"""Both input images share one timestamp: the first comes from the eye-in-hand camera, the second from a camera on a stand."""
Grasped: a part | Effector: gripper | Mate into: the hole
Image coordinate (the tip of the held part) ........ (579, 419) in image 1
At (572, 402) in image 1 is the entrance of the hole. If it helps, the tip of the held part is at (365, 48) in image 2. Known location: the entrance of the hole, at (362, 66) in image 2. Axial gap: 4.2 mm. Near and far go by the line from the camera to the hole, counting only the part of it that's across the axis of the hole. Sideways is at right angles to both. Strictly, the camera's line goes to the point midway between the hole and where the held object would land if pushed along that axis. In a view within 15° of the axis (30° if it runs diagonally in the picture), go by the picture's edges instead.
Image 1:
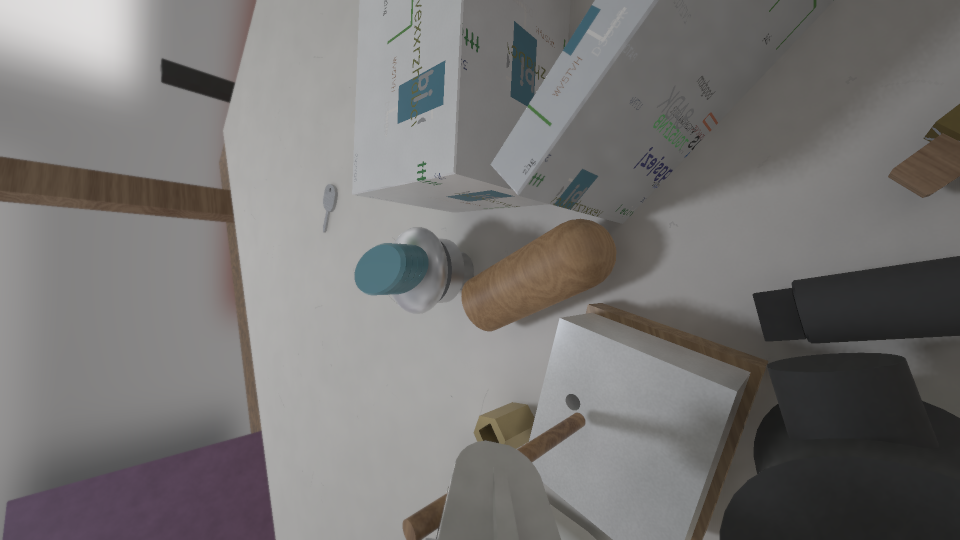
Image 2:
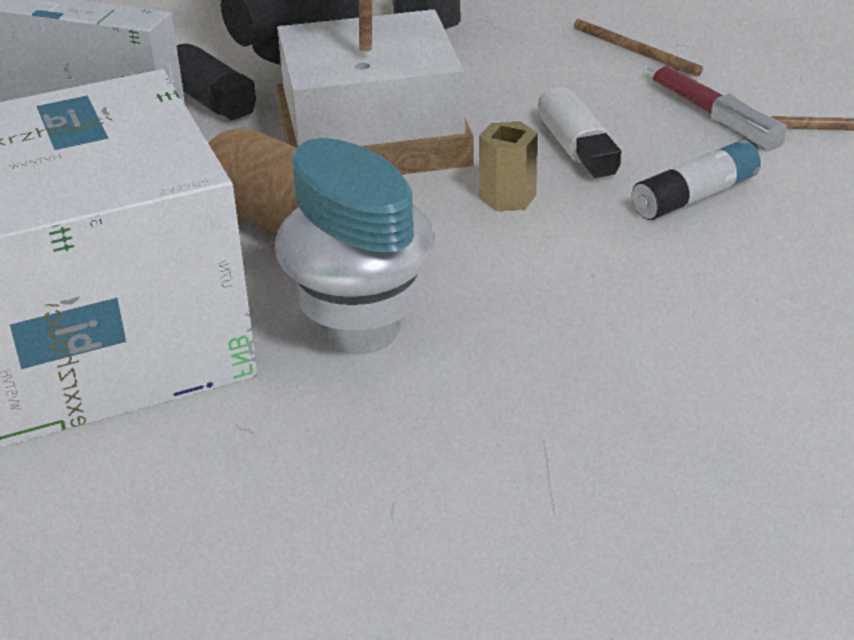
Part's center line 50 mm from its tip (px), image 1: (471, 490)
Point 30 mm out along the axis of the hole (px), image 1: (521, 428)
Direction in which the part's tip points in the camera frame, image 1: [0.71, -0.04, 0.70]
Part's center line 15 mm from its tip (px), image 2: (365, 10)
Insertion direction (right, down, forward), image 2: [0.03, 0.80, 0.60]
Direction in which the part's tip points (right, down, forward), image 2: [-0.03, 0.80, 0.60]
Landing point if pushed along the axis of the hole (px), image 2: (366, 59)
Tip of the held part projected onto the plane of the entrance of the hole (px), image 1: (585, 416)
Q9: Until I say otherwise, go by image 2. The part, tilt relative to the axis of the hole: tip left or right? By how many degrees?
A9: Left, 3.4°
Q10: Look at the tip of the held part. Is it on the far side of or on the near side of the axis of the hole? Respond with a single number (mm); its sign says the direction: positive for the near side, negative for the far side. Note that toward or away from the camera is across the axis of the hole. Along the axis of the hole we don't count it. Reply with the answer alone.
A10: -5.7
